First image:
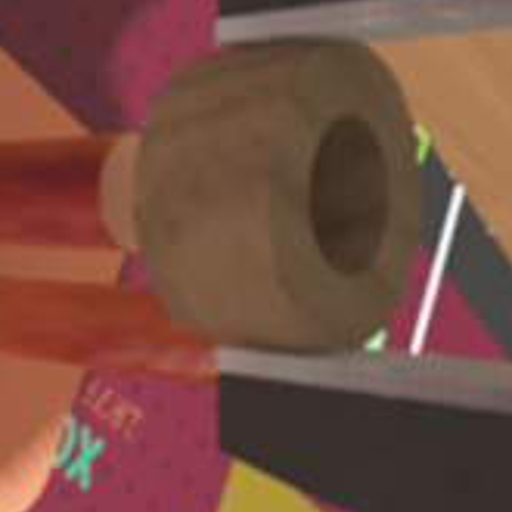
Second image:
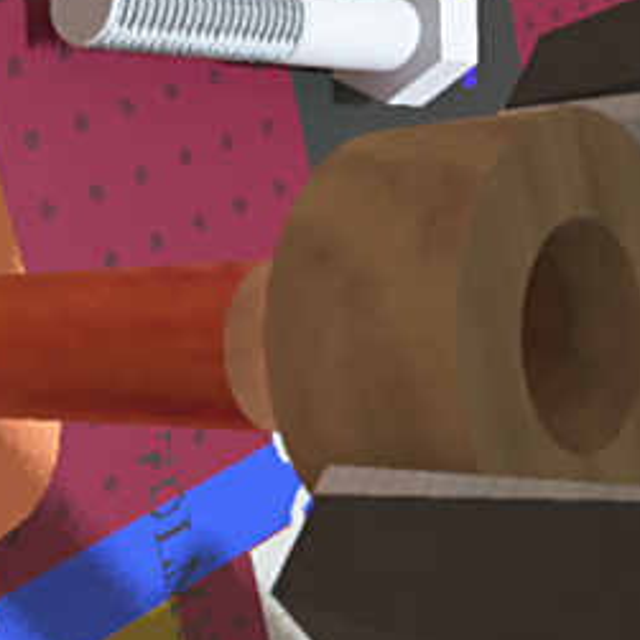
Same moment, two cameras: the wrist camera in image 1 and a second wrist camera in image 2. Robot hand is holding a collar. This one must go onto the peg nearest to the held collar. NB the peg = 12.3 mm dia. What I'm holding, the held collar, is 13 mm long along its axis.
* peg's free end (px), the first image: [137, 192]
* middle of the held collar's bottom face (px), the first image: [217, 195]
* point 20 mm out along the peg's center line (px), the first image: [334, 192]
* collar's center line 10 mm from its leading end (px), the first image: [321, 195]
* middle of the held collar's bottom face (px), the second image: [392, 338]
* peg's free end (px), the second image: [280, 345]
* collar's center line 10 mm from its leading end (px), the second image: [543, 336]
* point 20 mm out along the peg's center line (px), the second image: [565, 344]
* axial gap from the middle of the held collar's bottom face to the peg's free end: 0.0087 m
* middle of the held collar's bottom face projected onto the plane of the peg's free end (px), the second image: [279, 339]
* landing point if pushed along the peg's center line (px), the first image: [139, 195]
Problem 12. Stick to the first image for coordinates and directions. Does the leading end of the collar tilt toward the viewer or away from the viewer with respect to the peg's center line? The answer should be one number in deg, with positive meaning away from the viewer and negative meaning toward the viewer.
-0.4
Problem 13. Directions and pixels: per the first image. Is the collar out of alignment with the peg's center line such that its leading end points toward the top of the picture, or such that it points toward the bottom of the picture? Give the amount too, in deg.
0.0°
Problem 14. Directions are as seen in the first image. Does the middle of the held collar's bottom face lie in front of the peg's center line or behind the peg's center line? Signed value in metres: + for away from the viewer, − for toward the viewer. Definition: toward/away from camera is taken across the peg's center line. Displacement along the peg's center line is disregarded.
0.0003
